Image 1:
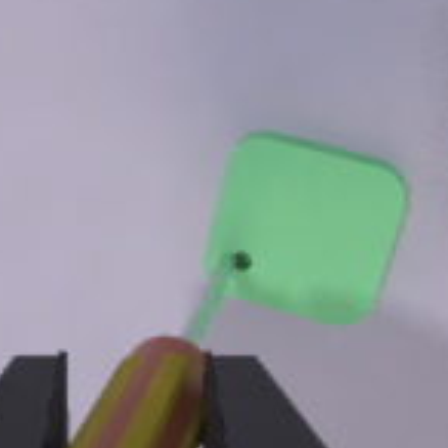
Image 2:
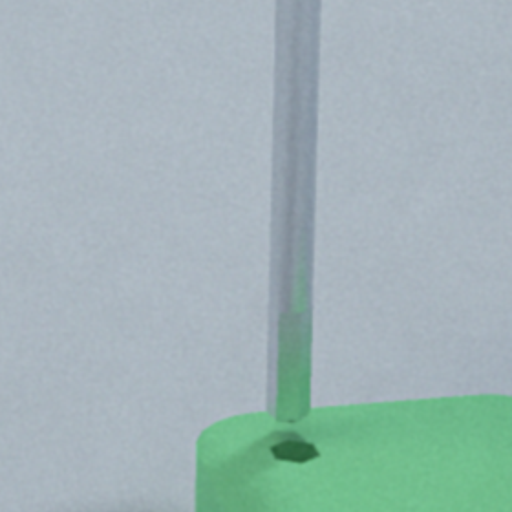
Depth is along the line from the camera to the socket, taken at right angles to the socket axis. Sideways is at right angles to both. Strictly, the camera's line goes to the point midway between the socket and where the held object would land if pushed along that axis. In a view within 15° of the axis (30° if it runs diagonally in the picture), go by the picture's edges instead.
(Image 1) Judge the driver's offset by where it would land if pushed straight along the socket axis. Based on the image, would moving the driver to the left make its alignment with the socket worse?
Yes

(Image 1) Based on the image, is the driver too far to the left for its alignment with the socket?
Yes

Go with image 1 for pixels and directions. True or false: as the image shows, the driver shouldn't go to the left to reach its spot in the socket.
True

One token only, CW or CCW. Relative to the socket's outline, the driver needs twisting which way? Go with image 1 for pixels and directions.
CW
